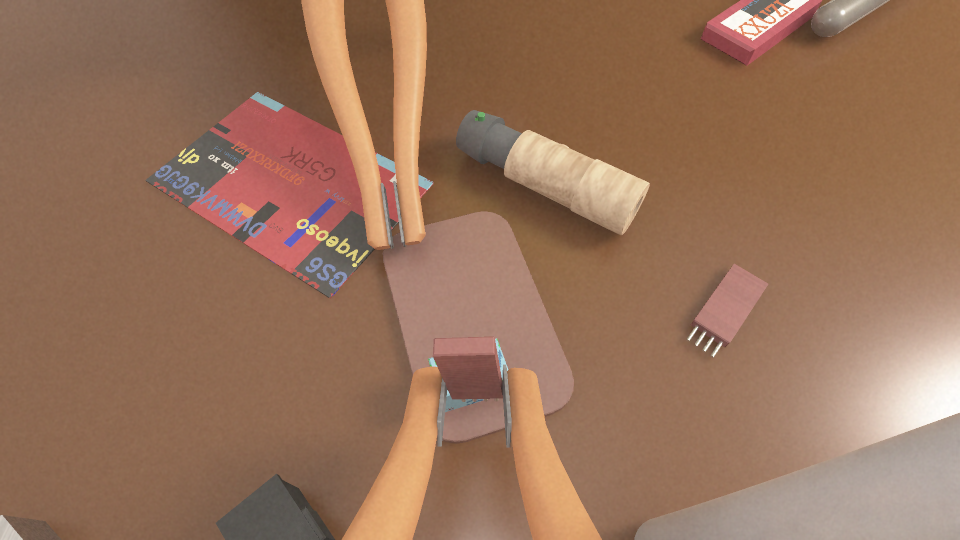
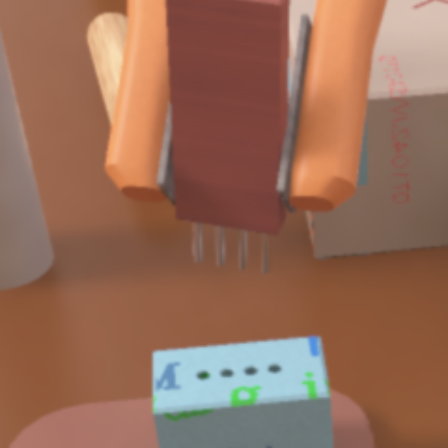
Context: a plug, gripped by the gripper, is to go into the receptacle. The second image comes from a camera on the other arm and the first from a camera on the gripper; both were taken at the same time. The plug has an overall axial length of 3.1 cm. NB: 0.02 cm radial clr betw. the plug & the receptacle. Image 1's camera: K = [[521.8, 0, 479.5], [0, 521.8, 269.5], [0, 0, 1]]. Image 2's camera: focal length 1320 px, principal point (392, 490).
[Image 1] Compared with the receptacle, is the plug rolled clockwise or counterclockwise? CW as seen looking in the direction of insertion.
Clockwise
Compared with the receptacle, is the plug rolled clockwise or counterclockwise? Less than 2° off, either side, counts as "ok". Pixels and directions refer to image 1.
Clockwise
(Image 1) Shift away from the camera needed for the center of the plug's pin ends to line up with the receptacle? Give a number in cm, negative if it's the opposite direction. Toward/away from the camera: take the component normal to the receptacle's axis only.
1.05
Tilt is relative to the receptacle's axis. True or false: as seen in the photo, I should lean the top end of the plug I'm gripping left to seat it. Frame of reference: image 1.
False
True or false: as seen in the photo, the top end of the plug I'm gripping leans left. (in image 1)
True
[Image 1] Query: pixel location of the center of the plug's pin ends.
(480, 399)
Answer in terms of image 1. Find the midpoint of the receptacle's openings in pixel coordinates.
(469, 367)
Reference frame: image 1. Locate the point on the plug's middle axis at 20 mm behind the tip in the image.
(470, 368)
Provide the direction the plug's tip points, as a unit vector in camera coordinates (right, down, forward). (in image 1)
[0.10, 0.52, 0.85]
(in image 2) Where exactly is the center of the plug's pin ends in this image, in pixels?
(232, 265)
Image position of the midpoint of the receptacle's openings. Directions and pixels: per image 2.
(239, 371)
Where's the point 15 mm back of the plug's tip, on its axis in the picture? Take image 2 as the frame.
(230, 142)
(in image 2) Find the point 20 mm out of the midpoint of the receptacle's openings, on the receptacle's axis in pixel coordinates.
(220, 205)
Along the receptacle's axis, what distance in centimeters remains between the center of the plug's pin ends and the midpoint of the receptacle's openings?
0.65 cm
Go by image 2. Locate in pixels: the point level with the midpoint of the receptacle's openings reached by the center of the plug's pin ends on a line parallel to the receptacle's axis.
(237, 314)
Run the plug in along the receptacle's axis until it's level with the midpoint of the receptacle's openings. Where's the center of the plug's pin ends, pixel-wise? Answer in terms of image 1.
(480, 407)
